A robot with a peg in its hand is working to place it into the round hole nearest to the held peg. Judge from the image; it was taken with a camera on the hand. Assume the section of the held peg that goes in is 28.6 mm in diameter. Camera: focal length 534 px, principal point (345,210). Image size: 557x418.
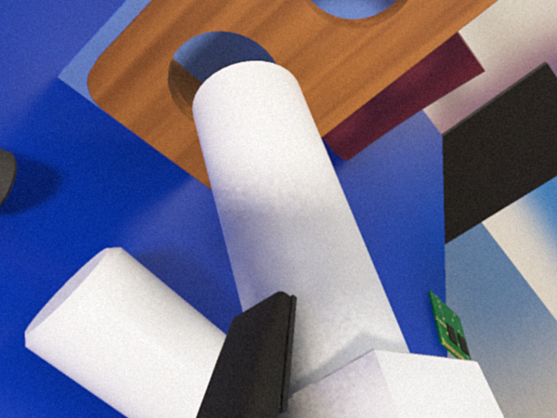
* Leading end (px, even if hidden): (246,99)
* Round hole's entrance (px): (226,86)
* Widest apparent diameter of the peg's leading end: 94 px
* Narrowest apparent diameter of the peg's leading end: 68 px
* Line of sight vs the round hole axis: 28°
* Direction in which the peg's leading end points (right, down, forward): [-0.32, -0.80, 0.51]
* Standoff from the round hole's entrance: 10 mm
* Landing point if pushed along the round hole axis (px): (248,82)
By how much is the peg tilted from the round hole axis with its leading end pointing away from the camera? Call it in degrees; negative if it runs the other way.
-13
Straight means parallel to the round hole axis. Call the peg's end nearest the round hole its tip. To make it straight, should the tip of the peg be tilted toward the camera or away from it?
The tip should be tilted 13° away from the camera.
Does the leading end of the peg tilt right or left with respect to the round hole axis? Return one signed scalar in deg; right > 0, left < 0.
-18
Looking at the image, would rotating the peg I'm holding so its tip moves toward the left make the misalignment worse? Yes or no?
Yes
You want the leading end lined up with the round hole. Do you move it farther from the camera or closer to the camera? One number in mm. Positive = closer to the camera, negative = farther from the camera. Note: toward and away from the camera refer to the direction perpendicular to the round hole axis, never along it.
-2
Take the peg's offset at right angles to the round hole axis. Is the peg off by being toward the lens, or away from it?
Toward the lens, 2 mm.
